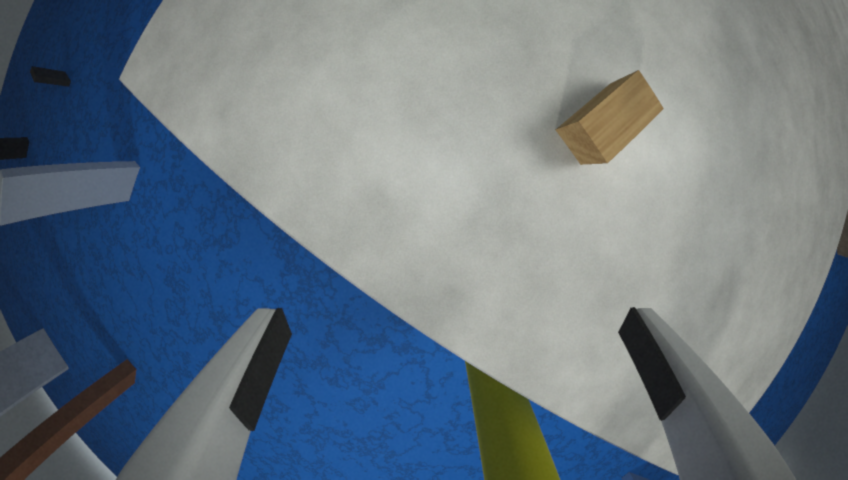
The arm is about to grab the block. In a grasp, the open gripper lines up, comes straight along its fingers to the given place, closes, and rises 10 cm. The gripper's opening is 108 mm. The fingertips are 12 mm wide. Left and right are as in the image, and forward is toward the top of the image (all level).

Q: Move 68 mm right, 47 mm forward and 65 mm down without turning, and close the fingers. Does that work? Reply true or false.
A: false

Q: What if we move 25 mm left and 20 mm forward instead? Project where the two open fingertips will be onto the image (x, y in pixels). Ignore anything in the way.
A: (214, 257) and (564, 263)

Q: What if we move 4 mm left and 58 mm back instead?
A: (308, 445) and (577, 444)

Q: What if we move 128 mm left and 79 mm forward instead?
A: (72, 130) and (223, 72)

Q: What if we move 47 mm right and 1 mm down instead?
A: (438, 325) and (707, 306)

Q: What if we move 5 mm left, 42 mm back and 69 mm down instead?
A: (340, 335) and (534, 336)

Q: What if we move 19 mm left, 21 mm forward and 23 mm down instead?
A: (263, 241) and (555, 244)
